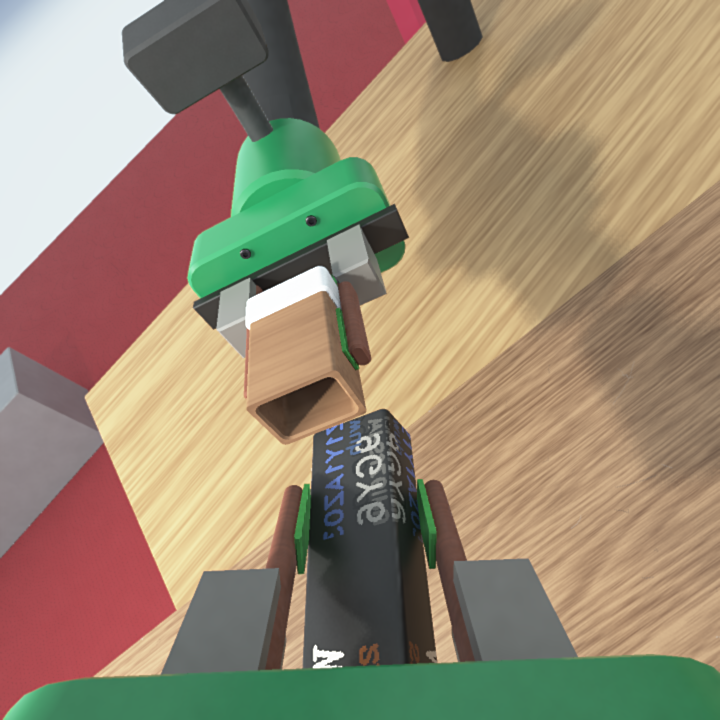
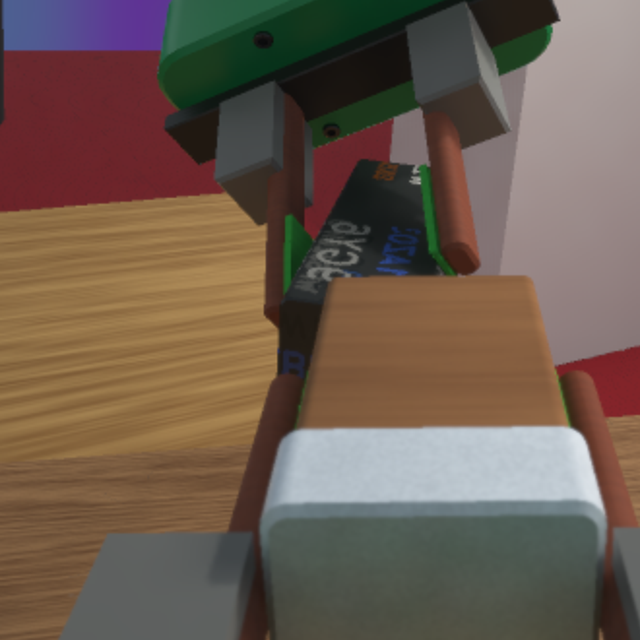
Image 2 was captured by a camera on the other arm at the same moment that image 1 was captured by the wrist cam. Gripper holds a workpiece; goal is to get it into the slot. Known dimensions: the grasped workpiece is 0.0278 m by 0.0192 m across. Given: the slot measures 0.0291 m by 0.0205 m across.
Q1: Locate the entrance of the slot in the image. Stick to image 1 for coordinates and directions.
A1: (308, 410)
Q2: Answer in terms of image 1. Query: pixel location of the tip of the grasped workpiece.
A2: (362, 435)
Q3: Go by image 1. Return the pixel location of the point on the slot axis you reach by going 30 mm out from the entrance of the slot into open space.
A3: (314, 486)
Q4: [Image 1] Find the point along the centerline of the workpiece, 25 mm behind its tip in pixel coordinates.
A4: (364, 505)
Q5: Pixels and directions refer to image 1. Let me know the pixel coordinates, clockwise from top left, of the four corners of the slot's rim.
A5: (254, 409), (332, 376), (358, 411), (286, 440)
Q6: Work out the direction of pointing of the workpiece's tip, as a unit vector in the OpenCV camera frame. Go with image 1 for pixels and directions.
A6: [-0.03, -0.73, 0.68]
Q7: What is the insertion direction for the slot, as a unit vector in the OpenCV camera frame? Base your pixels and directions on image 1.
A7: [-0.14, -0.70, 0.70]
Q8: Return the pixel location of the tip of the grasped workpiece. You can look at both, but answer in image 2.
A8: (351, 352)
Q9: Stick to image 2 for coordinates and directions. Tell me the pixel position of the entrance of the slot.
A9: (431, 344)
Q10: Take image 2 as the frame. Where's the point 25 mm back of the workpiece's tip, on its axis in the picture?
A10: (373, 290)
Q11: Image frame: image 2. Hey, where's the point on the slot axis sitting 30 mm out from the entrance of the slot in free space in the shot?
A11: (430, 268)
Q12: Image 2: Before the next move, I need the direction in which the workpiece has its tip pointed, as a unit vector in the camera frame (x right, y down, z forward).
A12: [-0.11, 0.34, -0.94]
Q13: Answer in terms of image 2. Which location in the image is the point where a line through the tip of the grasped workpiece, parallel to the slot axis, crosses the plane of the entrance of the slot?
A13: (345, 388)
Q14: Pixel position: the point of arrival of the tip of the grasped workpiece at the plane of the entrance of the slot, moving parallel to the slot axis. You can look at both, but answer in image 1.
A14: (357, 407)
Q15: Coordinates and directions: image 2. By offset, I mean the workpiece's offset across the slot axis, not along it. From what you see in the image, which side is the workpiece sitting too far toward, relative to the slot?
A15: The left
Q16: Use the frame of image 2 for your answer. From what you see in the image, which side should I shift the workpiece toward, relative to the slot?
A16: The right
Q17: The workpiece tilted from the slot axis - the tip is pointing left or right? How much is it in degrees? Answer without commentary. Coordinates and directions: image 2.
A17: 6° left
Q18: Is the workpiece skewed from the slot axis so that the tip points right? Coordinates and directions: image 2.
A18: no
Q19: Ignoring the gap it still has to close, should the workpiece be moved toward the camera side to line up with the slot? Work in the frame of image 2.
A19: Yes
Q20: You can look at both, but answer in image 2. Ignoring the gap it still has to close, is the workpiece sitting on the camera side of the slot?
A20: No
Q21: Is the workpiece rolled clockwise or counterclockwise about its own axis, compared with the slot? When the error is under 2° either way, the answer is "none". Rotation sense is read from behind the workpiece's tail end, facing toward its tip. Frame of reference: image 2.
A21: counterclockwise
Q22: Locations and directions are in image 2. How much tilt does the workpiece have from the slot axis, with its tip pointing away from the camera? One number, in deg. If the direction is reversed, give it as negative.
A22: 1
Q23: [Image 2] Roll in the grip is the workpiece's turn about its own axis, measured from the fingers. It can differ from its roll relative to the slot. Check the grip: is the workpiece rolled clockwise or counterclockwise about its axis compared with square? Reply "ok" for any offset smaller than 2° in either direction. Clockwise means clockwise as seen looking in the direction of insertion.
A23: counterclockwise
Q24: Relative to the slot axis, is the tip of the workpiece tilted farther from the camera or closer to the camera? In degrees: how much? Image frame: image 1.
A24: 2° closer
